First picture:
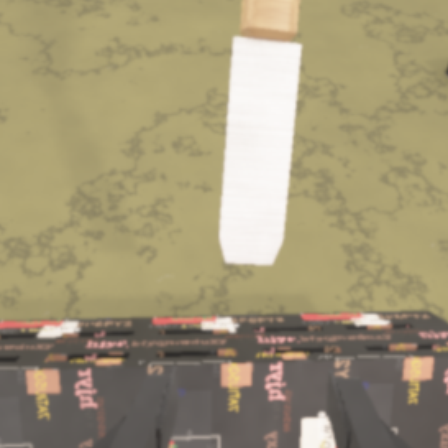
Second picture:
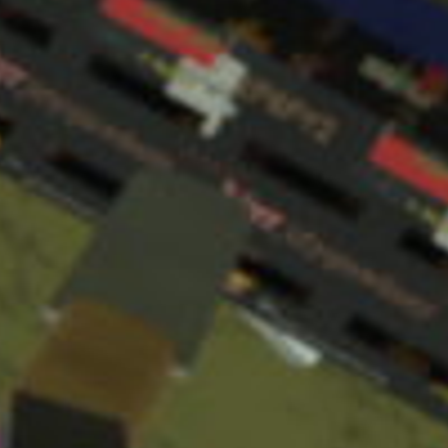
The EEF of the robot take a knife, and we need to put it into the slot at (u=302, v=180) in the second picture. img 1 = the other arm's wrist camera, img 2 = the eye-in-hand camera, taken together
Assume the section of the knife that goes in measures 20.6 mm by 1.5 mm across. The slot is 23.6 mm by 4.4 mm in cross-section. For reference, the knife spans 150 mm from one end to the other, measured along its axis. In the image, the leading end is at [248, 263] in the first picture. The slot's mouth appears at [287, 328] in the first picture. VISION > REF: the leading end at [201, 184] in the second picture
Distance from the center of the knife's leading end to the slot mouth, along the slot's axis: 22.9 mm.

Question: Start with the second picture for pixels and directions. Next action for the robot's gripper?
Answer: Tilt the knife's tail end 5 degrees left, pivoting on its leading end. Turn it 4 degrees clockwise, as seen from its tail end. Shift the knife 12.8 mm right and 5.2 mm down in the image. Then guide it straight in.
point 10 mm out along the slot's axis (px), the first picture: [289, 300]
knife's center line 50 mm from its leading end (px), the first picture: [262, 102]
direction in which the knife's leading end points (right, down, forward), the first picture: [-0.07, 0.98, 0.19]
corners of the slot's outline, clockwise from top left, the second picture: [249, 137], [367, 203], [354, 223], [238, 158]
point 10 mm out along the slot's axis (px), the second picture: [291, 198]
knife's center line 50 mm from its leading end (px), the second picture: [141, 295]
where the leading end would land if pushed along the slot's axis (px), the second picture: [233, 144]
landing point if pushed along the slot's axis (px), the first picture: [247, 330]
